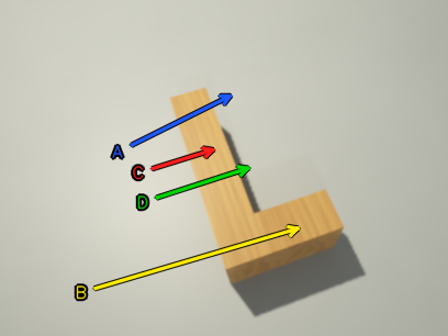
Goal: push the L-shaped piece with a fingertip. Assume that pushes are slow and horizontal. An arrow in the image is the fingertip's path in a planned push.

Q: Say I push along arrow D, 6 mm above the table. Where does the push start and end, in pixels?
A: From [156, 197] to [247, 168]

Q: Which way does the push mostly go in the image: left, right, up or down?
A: right

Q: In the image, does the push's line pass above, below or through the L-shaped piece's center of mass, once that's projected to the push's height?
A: Above it

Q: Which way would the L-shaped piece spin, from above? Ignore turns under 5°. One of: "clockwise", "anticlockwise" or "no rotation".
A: clockwise
